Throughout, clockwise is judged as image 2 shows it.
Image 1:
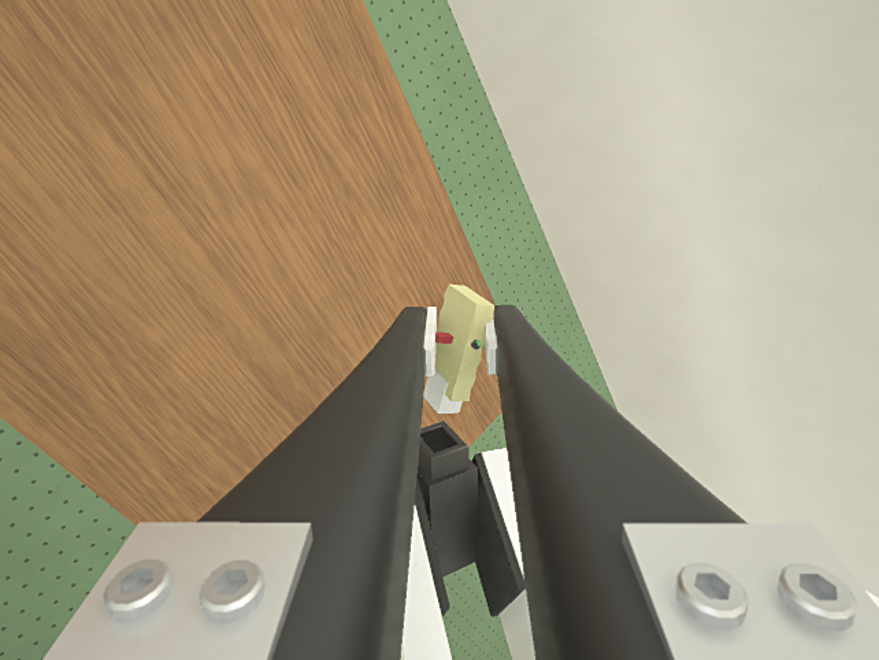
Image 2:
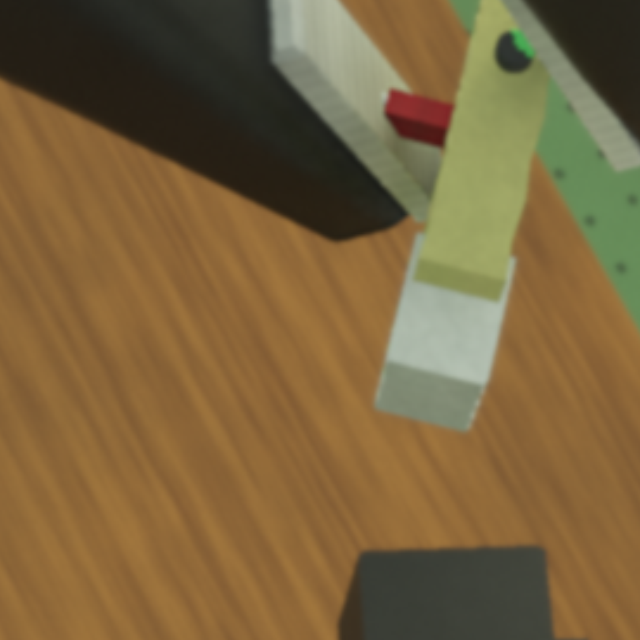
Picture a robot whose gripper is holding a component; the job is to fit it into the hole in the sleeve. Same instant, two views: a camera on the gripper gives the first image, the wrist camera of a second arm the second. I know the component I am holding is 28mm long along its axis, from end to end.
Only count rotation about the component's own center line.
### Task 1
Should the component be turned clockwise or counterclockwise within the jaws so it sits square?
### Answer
Counterclockwise
